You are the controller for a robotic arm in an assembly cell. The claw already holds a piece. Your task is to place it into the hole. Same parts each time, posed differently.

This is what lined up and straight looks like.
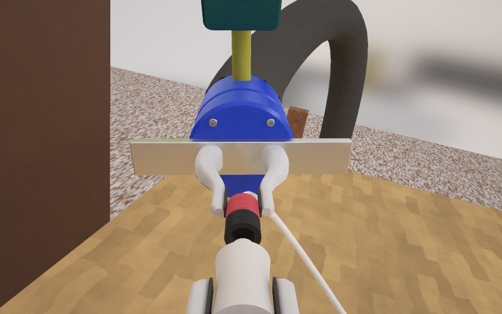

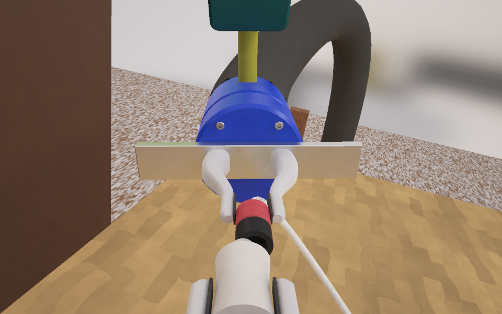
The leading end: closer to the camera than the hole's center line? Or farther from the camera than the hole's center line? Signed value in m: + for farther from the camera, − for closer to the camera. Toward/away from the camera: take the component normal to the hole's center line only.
0.000
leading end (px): (242, 247)
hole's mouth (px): (254, 246)

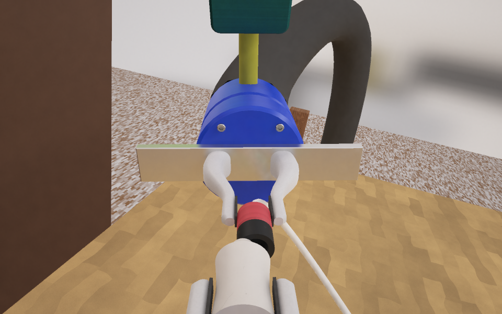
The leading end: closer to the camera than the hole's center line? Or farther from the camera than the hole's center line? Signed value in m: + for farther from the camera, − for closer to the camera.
-0.001
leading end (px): (242, 247)
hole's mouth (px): (255, 249)

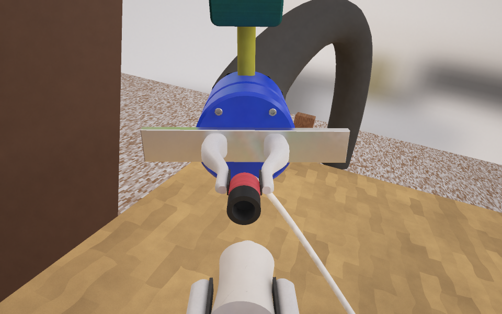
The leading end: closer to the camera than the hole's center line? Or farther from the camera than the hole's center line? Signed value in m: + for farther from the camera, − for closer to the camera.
0.005
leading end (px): (247, 249)
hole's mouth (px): (243, 210)

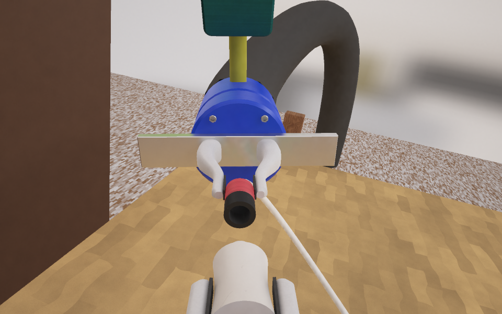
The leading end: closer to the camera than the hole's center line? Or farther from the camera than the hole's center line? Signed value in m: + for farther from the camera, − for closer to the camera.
-0.002
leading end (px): (239, 249)
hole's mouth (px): (239, 215)

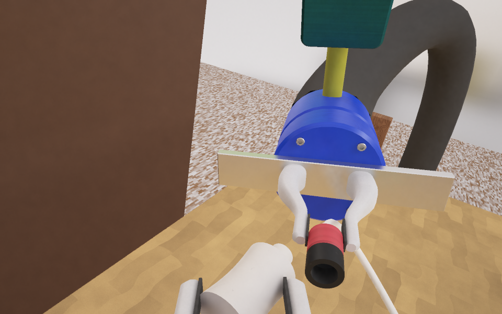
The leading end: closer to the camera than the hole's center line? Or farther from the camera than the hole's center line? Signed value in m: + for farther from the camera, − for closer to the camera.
-0.009
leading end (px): (282, 253)
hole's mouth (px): (324, 274)

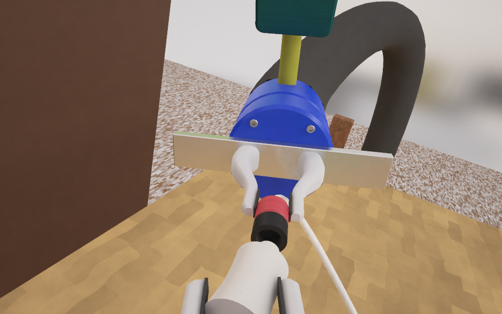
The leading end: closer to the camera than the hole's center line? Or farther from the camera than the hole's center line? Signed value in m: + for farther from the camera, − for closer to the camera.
-0.001
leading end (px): (268, 250)
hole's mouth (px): (268, 239)
